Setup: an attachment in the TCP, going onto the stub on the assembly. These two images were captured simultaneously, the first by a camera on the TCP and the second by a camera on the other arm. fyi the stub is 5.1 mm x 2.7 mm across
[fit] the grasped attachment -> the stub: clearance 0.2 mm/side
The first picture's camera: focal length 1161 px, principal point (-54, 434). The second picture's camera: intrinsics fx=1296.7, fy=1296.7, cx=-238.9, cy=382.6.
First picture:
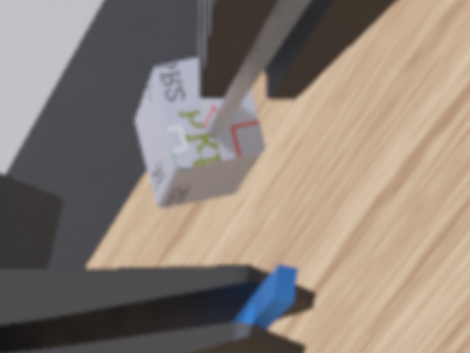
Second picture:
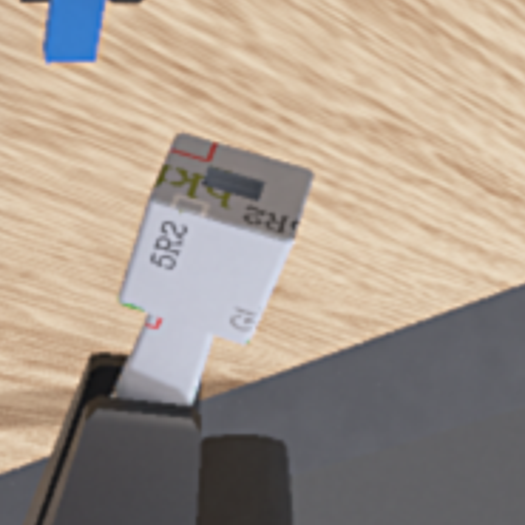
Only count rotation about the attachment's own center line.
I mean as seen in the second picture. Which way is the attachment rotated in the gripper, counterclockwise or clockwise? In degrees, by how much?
clockwise, 14°

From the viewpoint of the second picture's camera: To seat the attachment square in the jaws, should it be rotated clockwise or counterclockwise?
counterclockwise
